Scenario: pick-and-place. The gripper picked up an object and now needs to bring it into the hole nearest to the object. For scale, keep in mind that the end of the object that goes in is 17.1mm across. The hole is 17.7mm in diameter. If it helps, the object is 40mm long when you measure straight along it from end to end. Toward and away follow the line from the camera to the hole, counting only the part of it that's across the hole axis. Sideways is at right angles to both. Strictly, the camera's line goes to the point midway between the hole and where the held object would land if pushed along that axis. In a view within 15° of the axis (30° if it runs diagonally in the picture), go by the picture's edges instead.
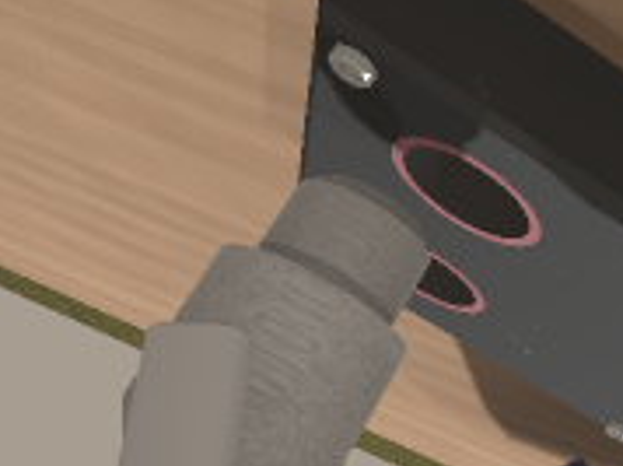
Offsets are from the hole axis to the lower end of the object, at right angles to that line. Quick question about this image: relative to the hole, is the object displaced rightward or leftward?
It's displaced leftward.
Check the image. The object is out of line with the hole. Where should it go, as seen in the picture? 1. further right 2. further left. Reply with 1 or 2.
1
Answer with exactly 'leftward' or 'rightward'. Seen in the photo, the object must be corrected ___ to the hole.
rightward
